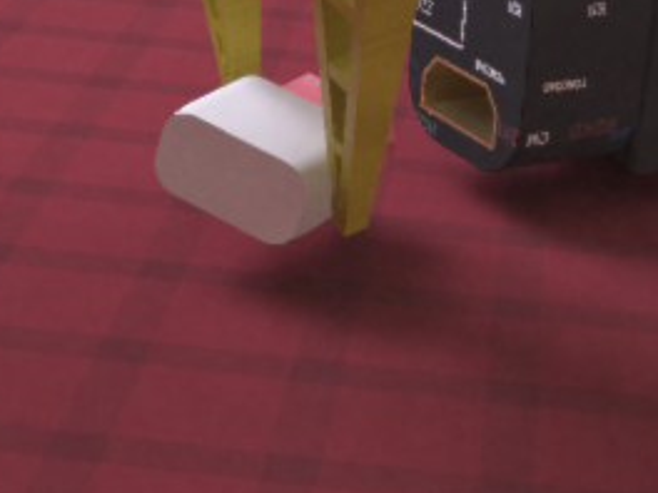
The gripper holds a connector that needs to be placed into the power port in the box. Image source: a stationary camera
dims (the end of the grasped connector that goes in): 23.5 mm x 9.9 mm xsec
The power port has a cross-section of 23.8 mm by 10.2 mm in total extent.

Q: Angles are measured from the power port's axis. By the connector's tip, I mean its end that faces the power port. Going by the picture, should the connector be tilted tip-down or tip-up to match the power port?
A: tip-down
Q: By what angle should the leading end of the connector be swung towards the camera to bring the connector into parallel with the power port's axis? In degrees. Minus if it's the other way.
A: 30.8
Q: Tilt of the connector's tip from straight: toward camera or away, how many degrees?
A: Away, 30.8°
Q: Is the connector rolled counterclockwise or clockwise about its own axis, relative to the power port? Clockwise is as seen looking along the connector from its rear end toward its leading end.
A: Clockwise
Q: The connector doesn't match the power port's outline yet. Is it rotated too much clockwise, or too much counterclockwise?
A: It's rotated too much clockwise.
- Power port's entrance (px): [458, 99]
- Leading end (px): [340, 115]
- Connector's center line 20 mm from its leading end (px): [287, 145]
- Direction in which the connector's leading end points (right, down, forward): [0.43, -0.29, 0.86]
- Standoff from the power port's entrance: 25.8 mm
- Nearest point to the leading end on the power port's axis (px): [340, 115]
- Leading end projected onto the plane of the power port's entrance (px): [458, 99]
